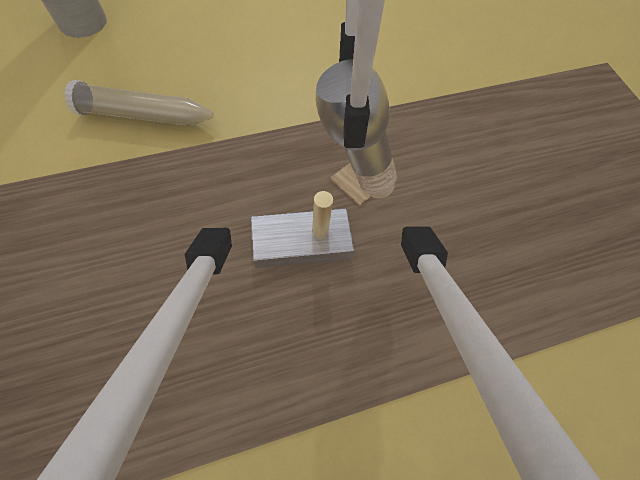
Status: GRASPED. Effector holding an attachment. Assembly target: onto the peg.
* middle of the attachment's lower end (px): (380, 187)
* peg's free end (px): (323, 199)
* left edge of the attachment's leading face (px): (367, 186)
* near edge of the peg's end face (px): (321, 207)
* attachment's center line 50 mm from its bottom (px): (359, 126)
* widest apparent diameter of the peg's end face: 19 px
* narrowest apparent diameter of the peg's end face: 16 px
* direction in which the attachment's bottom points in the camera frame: [0.33, 0.44, 0.84]
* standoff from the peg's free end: 3 mm
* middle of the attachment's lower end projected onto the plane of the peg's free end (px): (379, 189)

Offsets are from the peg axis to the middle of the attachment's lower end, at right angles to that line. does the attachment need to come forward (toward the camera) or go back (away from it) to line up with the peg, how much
forward, 14 mm

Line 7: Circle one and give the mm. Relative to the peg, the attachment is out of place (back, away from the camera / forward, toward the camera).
Back, away from the camera, 14 mm

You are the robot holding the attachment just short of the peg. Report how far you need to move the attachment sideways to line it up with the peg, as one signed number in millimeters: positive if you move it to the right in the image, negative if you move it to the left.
-30 mm

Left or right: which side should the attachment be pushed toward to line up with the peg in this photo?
left

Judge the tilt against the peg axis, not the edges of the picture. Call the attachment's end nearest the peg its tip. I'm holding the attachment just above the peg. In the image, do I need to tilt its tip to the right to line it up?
No

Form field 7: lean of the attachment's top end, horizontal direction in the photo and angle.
Left, 22°
